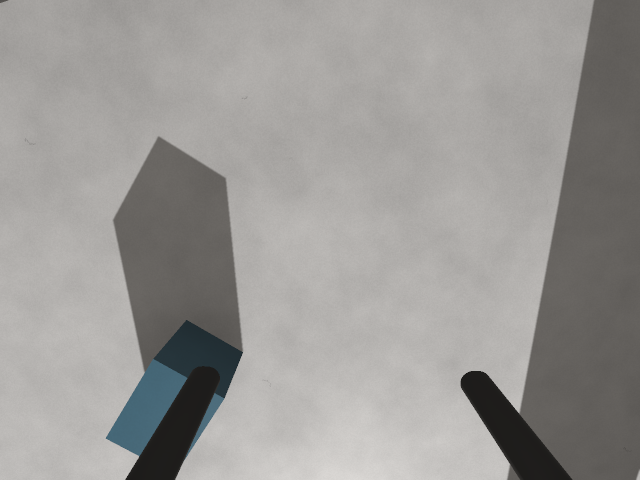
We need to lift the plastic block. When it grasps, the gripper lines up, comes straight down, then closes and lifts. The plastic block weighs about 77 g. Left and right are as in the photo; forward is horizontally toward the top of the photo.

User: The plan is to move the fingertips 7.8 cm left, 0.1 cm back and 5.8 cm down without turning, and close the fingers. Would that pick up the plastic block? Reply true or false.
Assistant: false

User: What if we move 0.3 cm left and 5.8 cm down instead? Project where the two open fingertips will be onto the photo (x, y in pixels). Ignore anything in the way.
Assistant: (242, 316) and (413, 319)

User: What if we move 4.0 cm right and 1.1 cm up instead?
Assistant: (329, 393) and (585, 397)

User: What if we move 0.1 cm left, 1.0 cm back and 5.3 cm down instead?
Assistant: (245, 339) and (418, 342)
